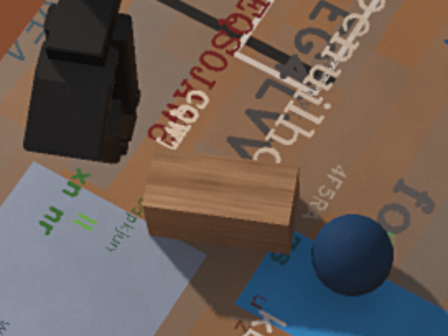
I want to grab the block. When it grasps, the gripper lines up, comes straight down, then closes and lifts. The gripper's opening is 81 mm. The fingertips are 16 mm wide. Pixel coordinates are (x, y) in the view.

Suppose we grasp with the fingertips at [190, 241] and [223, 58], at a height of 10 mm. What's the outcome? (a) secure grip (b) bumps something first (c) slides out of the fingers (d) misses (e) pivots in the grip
a
